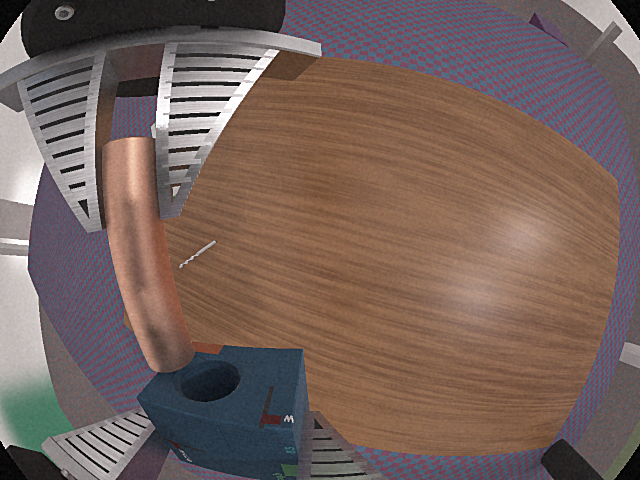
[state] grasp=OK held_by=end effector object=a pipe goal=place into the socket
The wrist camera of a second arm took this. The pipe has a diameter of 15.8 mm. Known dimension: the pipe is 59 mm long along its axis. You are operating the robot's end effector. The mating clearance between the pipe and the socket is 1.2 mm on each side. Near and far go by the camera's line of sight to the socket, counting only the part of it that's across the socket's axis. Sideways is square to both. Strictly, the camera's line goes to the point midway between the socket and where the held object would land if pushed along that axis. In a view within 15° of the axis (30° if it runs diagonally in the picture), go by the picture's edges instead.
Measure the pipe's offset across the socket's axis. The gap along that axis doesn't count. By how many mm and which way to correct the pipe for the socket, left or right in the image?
8 mm right
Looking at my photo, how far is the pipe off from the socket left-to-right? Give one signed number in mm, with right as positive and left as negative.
-8 mm
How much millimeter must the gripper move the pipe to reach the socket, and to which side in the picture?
8 mm to the right
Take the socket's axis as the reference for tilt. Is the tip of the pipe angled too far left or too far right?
Too far right
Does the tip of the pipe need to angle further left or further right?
Further left
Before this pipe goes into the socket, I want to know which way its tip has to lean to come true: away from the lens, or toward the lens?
Toward the lens
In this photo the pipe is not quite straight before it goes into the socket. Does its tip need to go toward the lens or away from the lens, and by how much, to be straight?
Toward the lens, 2°
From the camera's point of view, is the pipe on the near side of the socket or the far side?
The far side.
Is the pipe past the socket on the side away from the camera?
Yes
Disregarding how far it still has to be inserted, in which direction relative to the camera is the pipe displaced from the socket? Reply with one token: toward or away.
away
